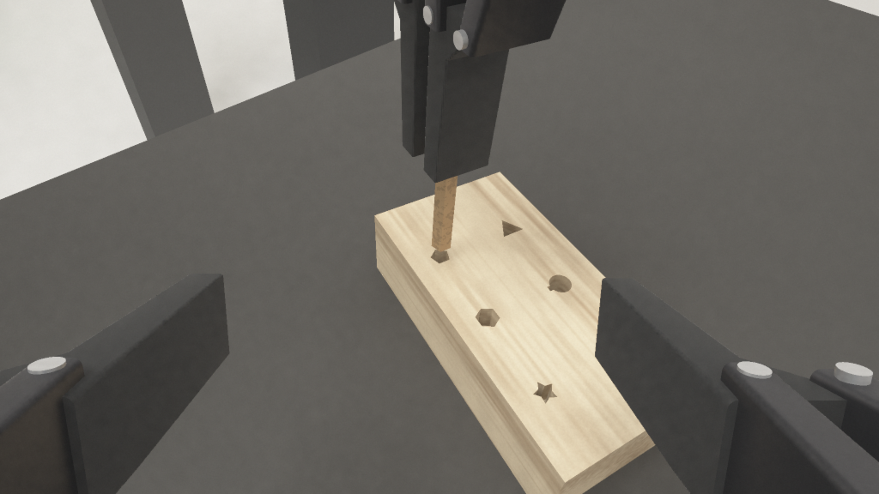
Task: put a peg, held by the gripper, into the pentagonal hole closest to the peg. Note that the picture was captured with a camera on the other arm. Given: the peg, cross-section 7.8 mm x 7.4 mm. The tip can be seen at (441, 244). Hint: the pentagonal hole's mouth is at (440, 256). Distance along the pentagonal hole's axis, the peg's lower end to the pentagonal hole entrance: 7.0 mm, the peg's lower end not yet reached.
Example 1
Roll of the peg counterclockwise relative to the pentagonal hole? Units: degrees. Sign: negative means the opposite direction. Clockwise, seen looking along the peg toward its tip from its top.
0
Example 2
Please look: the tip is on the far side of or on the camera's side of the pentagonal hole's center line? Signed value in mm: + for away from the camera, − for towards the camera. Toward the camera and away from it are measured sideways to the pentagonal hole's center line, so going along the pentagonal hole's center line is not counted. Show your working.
Tip at (441, 244), pentagonal hole at (440, 256)
Gap along the axis ≈ 7.0 mm
Pushed straight in, it lands at (440, 256)
Its miss has a component of 0.0 px towards the camera
Scale that way ≈ 1.76 px/mm
Offset = 0.0 / 1.76 = 0.0 mm
Answer: 0.0
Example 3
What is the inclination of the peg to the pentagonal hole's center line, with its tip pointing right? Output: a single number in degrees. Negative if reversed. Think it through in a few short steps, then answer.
Tip at (441, 244)
30 mm back along its center line: (445, 189)
If it were straight, that would be at (445, 189)
The difference has a component of 0.1 px right
At about 2.7 px/mm, that's 0.1 / 2.7 = 0.0 mm
Its top leans asin(0.0 / 30) = 0° that way
Answer: 0
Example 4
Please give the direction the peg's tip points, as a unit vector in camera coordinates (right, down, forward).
[-0.05, 0.68, 0.73]
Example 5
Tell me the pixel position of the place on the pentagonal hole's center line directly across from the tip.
(441, 244)
